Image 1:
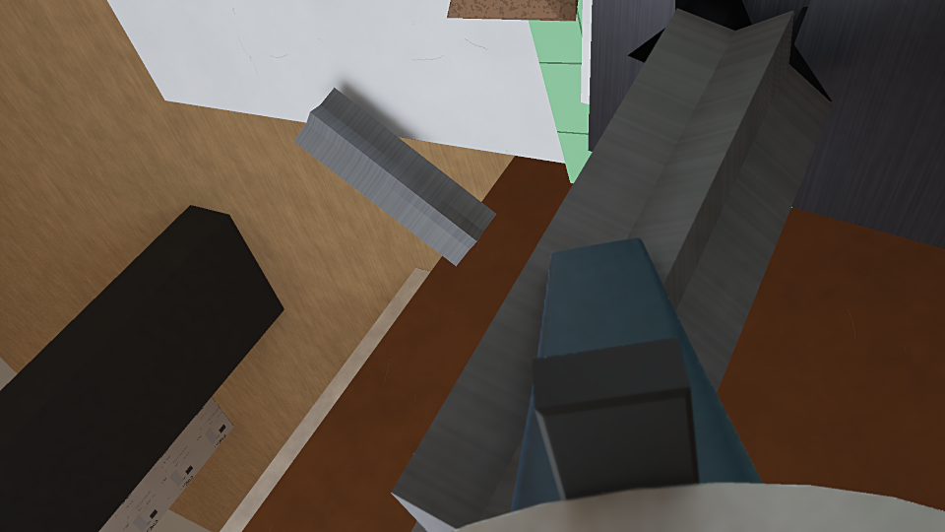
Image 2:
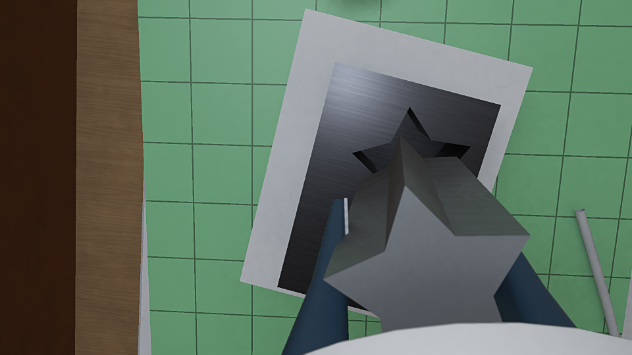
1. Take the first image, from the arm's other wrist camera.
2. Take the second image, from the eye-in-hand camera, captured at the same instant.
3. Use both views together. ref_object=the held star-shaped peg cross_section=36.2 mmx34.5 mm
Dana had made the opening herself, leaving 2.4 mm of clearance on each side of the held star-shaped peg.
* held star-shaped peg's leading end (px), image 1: [739, 74]
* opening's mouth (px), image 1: [730, 48]
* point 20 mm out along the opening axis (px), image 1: [699, 103]
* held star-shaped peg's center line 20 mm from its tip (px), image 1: [706, 139]
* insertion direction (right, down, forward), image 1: [0.48, -0.70, 0.54]
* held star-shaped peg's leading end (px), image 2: [411, 183]
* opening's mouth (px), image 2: [411, 168]
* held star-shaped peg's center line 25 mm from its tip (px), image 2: [413, 196]
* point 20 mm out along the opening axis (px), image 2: [418, 178]
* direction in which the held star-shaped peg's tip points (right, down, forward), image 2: [0.14, -0.17, 0.97]
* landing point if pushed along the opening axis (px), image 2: [409, 179]
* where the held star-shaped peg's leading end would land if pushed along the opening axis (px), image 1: [751, 52]
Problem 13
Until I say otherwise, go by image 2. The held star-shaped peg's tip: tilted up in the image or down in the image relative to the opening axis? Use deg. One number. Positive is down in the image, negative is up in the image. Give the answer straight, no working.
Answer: 1
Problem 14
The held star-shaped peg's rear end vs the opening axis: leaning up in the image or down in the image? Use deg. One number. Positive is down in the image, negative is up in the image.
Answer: -1
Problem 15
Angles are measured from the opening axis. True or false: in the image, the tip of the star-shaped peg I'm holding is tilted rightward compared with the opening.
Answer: True
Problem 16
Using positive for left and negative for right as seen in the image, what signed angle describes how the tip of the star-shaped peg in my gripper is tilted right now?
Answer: -5°
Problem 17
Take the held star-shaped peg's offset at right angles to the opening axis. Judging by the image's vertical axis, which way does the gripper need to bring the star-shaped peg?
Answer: Up
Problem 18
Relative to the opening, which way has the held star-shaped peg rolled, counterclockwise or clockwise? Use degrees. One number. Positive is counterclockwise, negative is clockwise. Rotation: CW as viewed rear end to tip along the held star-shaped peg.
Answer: 12
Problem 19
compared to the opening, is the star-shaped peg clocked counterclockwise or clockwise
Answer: counterclockwise
